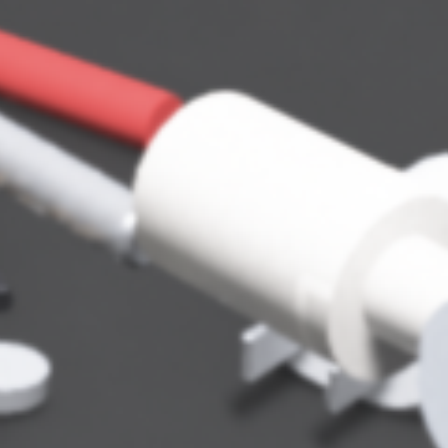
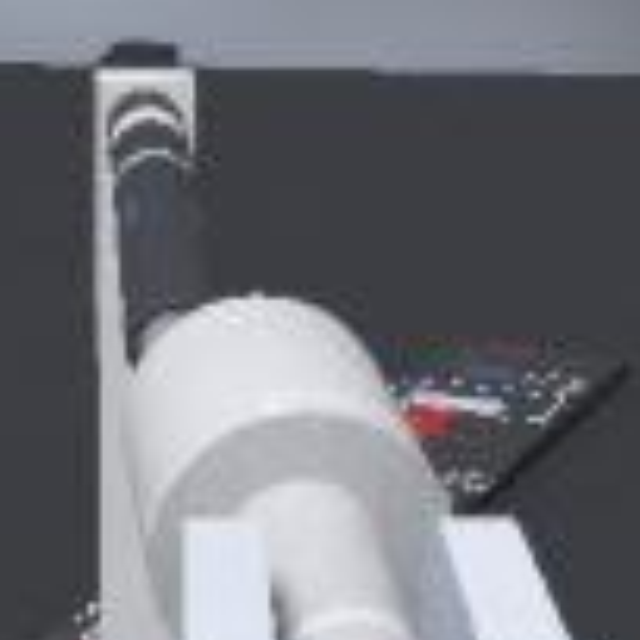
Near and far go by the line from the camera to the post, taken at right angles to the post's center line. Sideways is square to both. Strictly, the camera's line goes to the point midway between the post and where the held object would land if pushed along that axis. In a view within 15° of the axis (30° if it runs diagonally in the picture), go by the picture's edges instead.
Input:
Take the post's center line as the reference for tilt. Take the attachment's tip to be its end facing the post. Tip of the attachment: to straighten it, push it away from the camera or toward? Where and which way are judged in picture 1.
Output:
Away

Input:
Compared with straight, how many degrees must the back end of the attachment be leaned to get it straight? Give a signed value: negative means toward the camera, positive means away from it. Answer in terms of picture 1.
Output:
-2.1°

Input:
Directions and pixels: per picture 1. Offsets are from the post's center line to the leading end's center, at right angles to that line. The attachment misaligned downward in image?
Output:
No

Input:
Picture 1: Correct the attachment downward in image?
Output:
Yes
